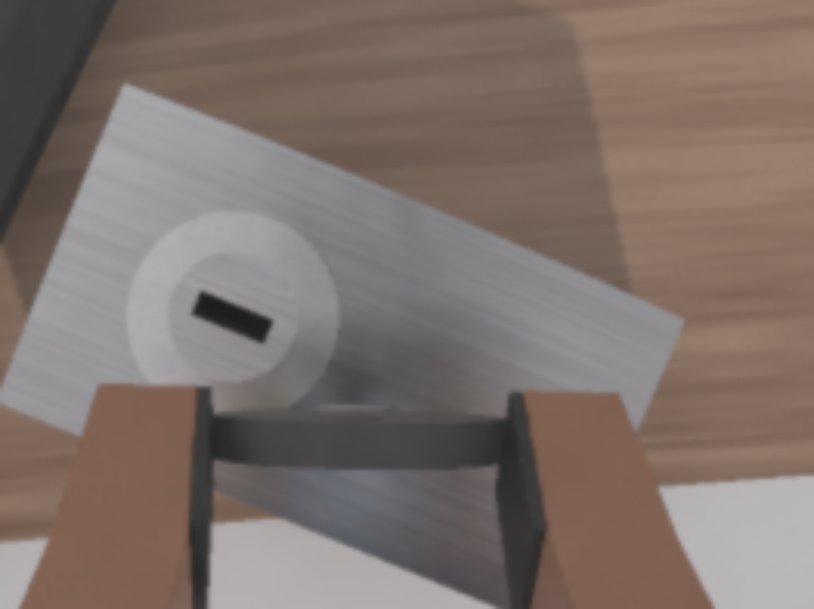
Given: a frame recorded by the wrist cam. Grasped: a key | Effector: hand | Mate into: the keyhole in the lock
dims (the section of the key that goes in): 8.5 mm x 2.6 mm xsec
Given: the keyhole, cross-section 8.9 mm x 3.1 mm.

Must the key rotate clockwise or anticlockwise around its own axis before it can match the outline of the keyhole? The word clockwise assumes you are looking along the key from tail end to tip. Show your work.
Across its tip, its midline runs from (348,417) to (372,417)
Matched to the keyhole, that would run from (349,413) to (371,422)
So it's rolled about 22° anticlockwise
=> Clockwise

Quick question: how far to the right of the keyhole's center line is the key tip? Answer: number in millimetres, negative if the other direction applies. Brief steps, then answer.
Tip at (360,417), keyhole at (232,317)
Gap along the axis ≈ 9.5 mm
Pushed straight in, it lands at (359,411)
Its miss has a component of 126.9 px to the right
Scale that way ≈ 8.98 px/mm
Offset = 126.9 / 8.98 = 14.1 mm
=> +14.1

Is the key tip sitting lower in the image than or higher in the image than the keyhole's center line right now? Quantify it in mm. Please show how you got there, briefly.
Tip at (360,417), keyhole at (232,317)
Gap along the axis ≈ 9.5 mm
Pushed straight in, it lands at (359,411)
Its miss has a component of 94.2 px toward the bottom of the picture
Scale that way ≈ 8.94 px/mm
Offset = 94.2 / 8.94 = 10.5 mm
=> 10.5 mm lower

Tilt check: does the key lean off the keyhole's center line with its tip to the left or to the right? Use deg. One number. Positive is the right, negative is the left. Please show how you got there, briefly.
Tip at (360,417)
30 mm back along its center line: (358,433)
If it were straight, that would be at (363,444)
The difference has a component of 5.4 px to the left
At about 11.63 px/mm, that's 5.4 / 11.63 = 0.5 mm
Its tail end leans asin(0.5 / 30) = 1° that way, so its tip points to the right
=> +1

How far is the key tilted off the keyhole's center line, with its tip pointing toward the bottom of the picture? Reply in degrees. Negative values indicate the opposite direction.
+2

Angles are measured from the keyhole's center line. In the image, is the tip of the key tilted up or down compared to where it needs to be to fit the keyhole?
down

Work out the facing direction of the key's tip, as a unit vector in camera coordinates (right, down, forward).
[0.02, -0.15, 0.99]

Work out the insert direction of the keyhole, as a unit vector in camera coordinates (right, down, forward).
[0.01, -0.19, 0.98]
